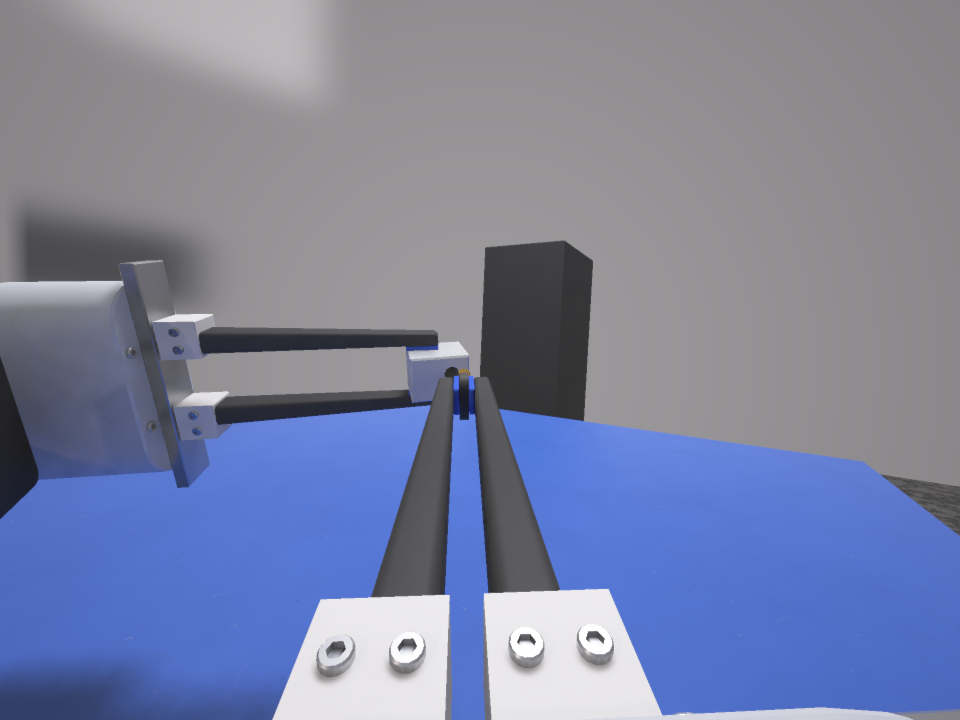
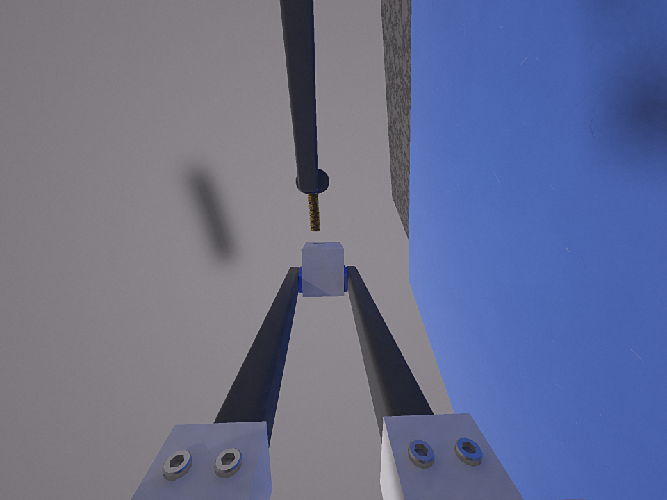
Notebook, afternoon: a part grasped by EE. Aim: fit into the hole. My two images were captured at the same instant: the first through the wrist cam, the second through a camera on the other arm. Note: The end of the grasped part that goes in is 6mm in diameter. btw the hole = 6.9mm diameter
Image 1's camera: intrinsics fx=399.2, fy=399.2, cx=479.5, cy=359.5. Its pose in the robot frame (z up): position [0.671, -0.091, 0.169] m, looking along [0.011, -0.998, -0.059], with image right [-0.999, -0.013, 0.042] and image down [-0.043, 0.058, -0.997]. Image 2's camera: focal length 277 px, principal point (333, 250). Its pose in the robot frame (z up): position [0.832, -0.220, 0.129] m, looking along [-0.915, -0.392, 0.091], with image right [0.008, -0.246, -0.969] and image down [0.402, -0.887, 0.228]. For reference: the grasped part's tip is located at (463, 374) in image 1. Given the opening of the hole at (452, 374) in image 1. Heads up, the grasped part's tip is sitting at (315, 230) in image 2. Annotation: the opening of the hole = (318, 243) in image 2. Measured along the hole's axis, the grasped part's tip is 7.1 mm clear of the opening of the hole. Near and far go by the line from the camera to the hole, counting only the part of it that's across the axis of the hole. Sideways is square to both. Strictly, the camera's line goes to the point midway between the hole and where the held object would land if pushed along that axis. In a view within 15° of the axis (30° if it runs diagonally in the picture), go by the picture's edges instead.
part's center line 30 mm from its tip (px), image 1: (464, 398)
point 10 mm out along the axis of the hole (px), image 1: (456, 381)
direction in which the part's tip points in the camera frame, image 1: [-0.04, -0.27, 0.96]
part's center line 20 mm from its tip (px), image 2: (313, 195)
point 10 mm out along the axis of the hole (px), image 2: (318, 225)
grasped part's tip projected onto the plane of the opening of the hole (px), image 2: (315, 242)
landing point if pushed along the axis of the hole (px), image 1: (460, 369)

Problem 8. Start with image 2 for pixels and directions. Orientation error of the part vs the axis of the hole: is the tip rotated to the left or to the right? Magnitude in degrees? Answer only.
right, 2.0°

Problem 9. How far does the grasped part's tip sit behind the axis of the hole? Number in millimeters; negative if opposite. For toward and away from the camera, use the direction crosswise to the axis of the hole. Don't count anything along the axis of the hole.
+4

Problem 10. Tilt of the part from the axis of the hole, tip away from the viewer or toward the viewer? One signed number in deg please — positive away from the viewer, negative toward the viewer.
+12.0

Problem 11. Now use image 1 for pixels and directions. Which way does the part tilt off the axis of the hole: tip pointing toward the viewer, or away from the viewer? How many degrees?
away, 7.4°

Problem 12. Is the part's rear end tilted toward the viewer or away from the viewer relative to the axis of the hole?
toward
